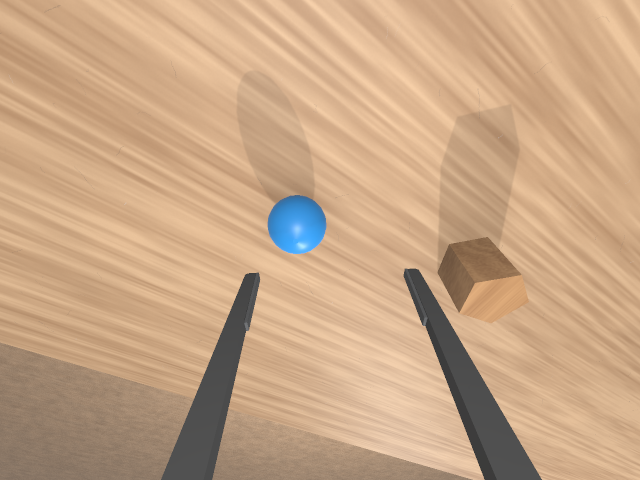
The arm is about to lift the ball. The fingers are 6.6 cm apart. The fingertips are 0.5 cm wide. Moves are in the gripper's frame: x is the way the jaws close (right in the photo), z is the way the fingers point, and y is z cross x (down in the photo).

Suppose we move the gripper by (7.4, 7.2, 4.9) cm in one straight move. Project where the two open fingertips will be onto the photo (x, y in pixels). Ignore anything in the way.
(383, 303) and (473, 300)

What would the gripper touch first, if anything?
The pentagonal wooden block
